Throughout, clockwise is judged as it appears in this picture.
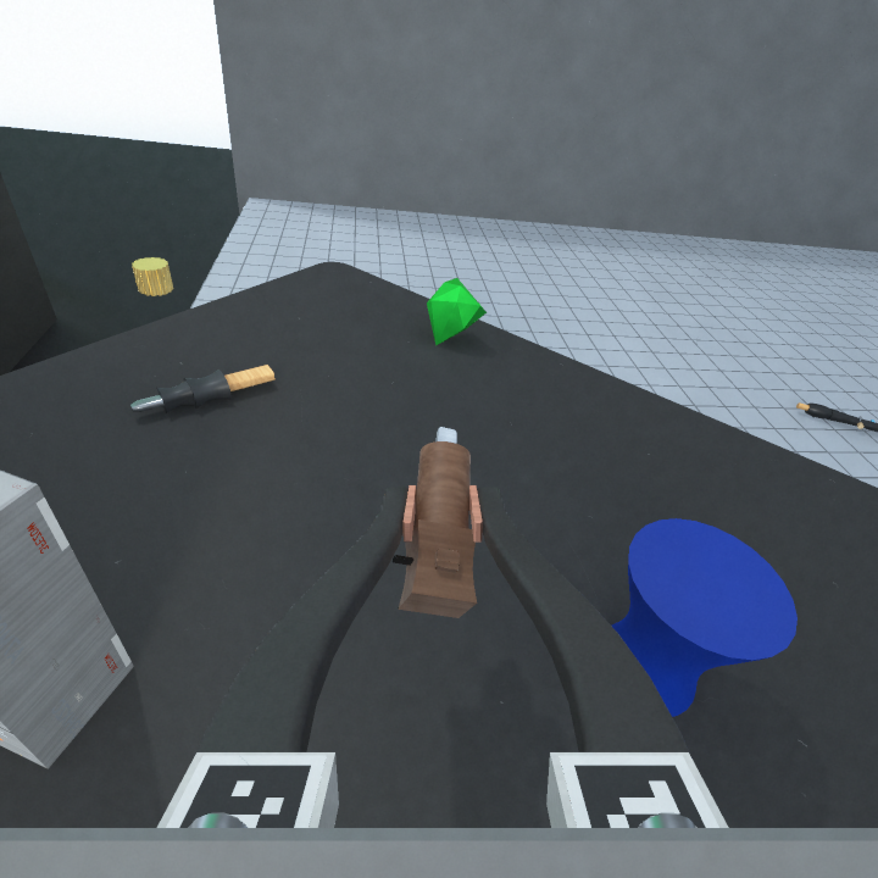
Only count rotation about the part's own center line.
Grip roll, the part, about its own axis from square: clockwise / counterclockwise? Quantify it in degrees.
clockwise, 18 deg
